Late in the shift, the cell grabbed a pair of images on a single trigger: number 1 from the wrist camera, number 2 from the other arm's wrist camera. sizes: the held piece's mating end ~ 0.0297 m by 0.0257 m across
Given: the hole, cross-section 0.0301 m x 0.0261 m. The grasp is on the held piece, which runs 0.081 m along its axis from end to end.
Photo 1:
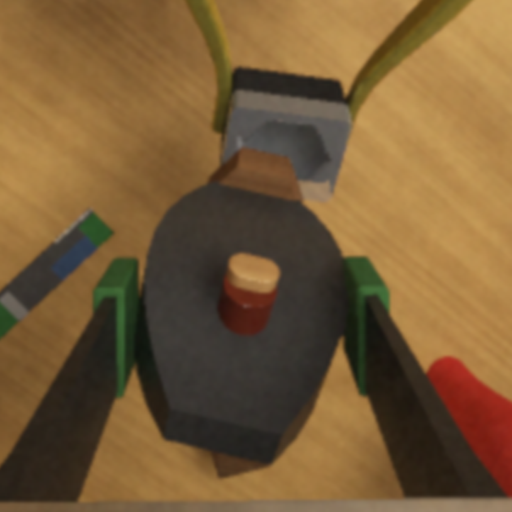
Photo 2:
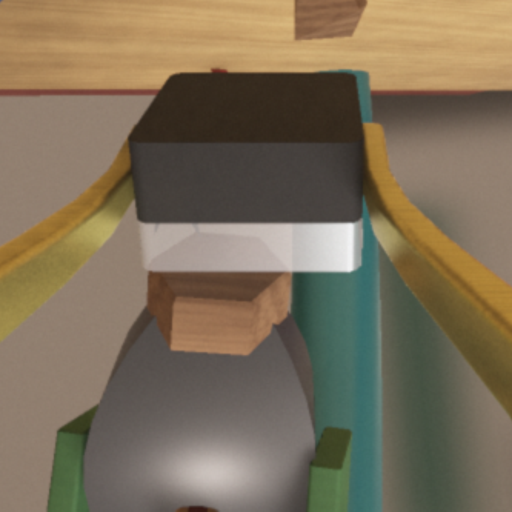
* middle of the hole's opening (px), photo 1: (283, 156)
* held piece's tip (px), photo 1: (256, 183)
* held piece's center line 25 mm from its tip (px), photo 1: (249, 239)
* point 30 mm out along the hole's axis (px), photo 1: (289, 224)
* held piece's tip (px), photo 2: (220, 263)
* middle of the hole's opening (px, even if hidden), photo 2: (260, 217)
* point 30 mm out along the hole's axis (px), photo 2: (264, 339)
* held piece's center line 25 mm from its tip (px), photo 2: (213, 364)
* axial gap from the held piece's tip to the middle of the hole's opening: 12.3 mm
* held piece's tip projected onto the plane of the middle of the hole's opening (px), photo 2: (217, 212)
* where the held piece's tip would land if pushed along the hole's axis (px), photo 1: (256, 158)

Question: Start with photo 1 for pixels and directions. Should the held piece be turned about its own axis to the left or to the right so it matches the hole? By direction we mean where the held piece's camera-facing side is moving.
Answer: left

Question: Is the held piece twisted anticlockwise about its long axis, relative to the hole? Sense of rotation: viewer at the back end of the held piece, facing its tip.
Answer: no

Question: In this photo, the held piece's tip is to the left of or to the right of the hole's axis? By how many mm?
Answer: 8.9 mm left

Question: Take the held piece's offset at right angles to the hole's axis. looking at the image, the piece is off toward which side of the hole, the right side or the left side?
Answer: the left side

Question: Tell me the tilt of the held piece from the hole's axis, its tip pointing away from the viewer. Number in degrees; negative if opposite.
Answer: 5

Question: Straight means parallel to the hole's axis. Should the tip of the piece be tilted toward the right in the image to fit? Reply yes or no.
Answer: no

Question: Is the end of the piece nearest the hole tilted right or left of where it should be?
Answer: right
